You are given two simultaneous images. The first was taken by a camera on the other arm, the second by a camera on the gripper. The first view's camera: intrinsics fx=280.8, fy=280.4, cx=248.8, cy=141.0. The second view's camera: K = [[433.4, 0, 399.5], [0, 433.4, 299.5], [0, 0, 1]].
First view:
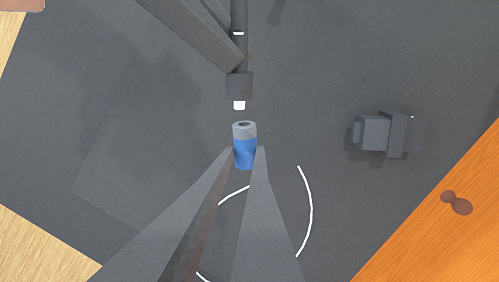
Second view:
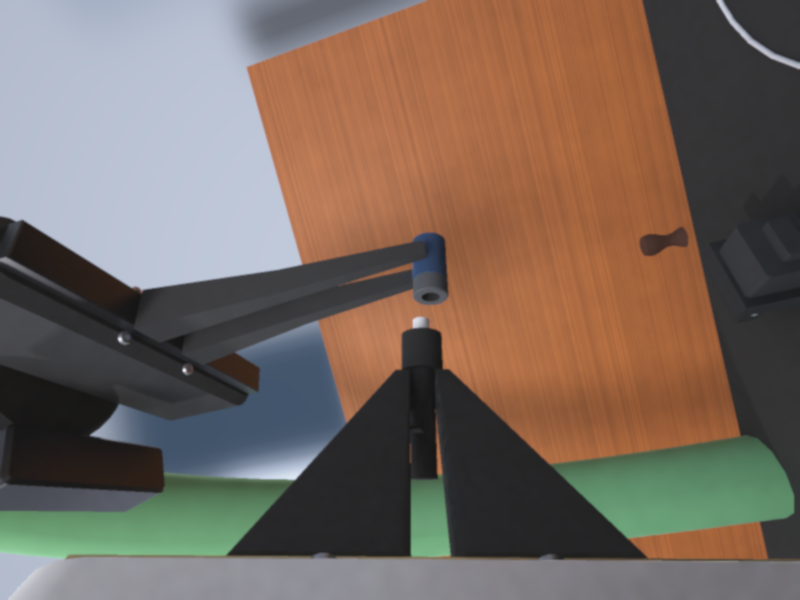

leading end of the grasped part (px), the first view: (239, 108)
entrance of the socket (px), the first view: (244, 123)
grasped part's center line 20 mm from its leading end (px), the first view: (239, 67)
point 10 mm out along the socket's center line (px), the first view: (243, 105)
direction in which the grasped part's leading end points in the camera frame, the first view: [-0.01, 0.92, 0.39]
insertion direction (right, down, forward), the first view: [0.05, 0.93, 0.37]
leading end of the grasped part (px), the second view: (421, 319)
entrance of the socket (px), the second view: (430, 297)
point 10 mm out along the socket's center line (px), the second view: (431, 322)
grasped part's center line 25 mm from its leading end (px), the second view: (422, 393)
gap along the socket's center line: 9 mm
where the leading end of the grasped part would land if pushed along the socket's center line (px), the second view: (420, 296)
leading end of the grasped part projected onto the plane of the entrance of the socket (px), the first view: (240, 126)
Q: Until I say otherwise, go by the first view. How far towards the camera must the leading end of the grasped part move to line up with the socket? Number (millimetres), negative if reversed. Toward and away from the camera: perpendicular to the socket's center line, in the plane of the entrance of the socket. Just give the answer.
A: -3
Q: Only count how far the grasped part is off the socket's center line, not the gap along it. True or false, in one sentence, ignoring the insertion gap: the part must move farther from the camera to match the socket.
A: True, it must move farther from the camera.
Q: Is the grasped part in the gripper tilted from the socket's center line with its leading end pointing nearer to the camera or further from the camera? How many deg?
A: further, 1 deg
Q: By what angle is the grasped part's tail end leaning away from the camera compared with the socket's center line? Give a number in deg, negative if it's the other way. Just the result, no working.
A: -1
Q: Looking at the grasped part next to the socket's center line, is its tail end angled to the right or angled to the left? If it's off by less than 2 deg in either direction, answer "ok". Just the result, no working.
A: right
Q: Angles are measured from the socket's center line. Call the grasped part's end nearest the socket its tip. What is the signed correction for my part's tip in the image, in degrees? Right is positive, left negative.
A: 4°
